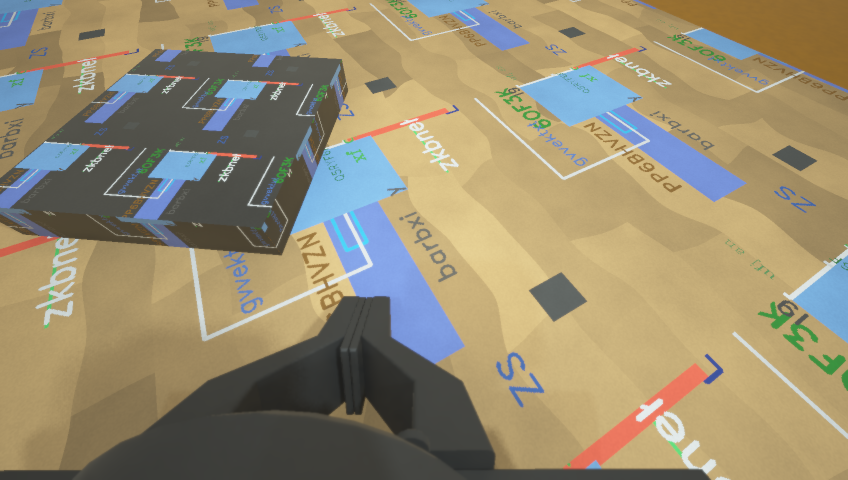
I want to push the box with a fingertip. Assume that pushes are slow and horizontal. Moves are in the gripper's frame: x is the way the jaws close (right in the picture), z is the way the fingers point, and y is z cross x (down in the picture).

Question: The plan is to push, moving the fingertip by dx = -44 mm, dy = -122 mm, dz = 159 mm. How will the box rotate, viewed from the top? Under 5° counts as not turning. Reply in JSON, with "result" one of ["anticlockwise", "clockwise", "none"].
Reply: {"result": "anticlockwise"}

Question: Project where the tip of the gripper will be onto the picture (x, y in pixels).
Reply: (334, 46)

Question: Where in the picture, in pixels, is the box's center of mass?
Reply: (207, 133)

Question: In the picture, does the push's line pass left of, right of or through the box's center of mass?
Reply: Right of it

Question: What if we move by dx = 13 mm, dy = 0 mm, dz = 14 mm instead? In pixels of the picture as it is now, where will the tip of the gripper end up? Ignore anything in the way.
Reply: (408, 303)

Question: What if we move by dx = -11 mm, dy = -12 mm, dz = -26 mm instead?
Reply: (303, 342)
